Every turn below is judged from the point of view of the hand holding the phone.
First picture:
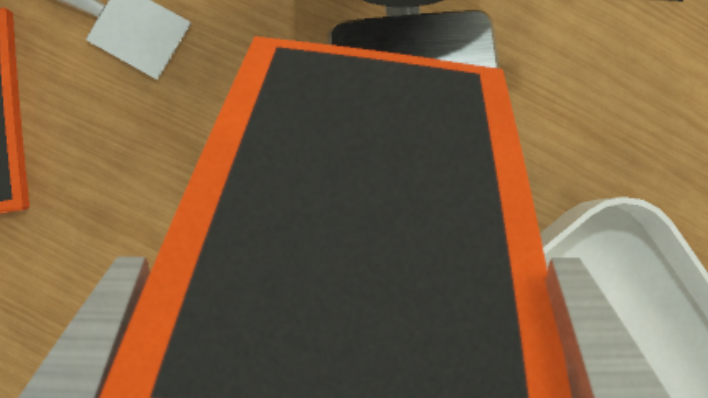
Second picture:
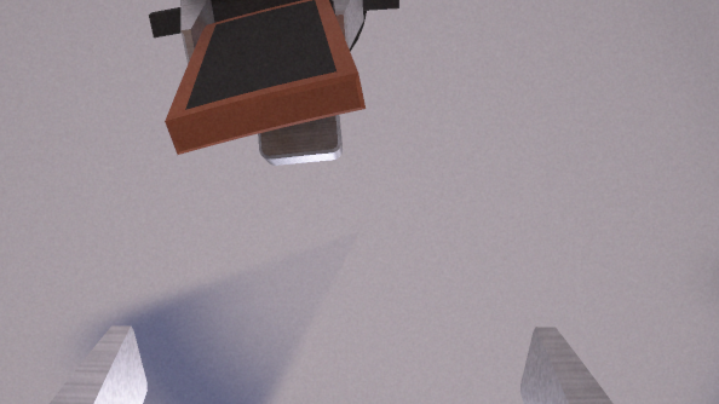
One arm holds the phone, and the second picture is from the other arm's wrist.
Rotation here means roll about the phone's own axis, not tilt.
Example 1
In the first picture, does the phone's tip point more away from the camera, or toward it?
Away
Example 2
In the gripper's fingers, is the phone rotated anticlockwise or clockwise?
Clockwise
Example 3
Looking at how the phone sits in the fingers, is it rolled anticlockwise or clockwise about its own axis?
Clockwise
